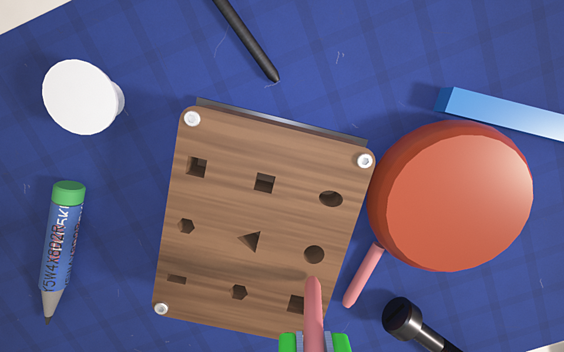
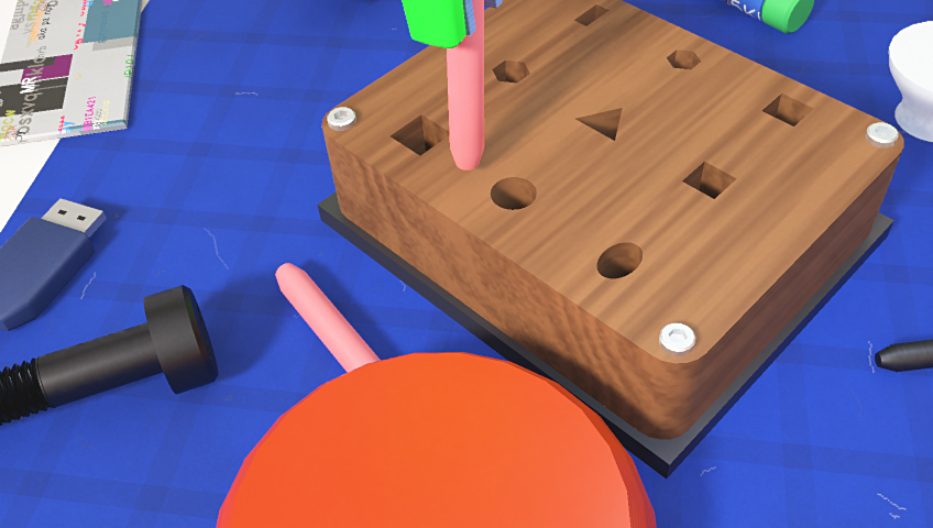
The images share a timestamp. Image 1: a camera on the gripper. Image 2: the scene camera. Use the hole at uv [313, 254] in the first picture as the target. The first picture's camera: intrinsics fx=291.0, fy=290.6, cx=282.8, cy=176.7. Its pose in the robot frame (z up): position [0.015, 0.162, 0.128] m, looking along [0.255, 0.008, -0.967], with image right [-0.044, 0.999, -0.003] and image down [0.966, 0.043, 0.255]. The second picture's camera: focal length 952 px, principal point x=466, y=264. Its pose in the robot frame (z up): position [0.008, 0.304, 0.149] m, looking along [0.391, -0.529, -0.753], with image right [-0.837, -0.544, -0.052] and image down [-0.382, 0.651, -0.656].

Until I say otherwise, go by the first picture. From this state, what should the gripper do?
Tilt the grasped round peg's back end 5° right, pivoting on its tip. Shift the grasped round peg 2.8 mm right and 11.5 mm toward the camera. Then guide it straight in.
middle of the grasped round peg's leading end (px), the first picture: x=312, y=280
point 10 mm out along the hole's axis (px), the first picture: x=316, y=266
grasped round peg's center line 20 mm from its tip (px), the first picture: x=312, y=309
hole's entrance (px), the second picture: x=513, y=193
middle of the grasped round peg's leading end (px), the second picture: x=467, y=162
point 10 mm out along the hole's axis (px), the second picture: x=512, y=159
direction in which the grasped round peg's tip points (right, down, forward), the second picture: [0.01, 0.71, 0.70]
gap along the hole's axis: 3.3 mm
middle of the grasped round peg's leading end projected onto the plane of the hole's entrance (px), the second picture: x=468, y=173
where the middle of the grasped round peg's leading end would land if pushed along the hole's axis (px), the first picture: x=311, y=276
